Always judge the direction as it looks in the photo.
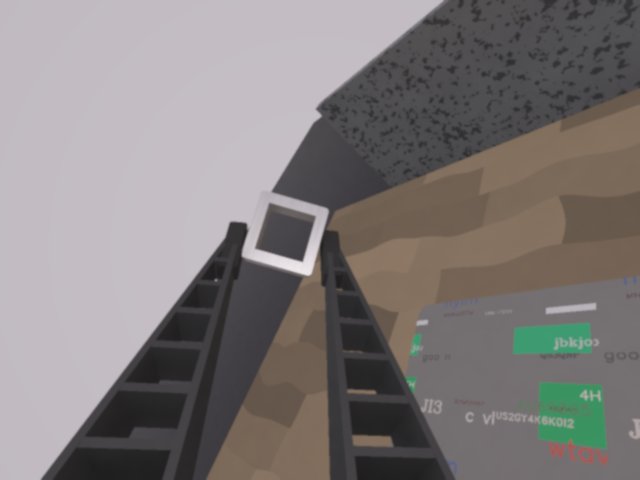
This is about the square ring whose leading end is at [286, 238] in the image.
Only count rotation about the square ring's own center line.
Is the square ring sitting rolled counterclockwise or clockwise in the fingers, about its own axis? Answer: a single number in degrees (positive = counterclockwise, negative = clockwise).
-11
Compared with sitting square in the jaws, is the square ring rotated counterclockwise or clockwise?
clockwise
